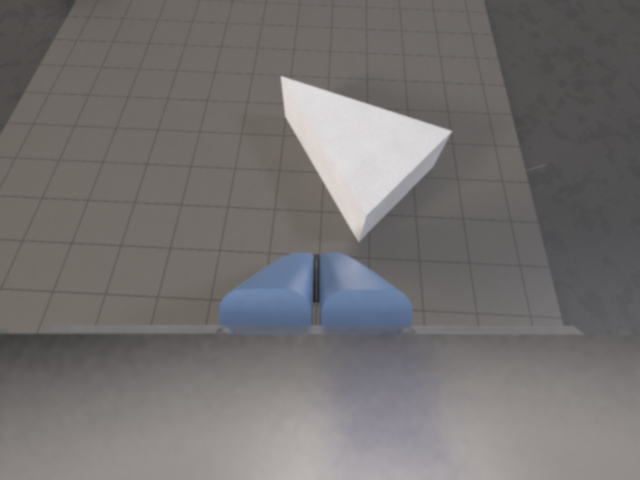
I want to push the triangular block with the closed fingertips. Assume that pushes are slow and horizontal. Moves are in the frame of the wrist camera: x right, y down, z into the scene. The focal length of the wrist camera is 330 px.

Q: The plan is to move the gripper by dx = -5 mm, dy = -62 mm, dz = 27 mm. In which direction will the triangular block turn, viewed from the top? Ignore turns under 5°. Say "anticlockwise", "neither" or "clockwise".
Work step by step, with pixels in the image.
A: The push goes from (316, 263) to (306, 125).
In the image, it goes mostly up.
The center of mass is at (360, 155).
The push's line passes left of the center of mass.
Pushing up, left of the center of mass, turns it clockwise.
Answer: clockwise
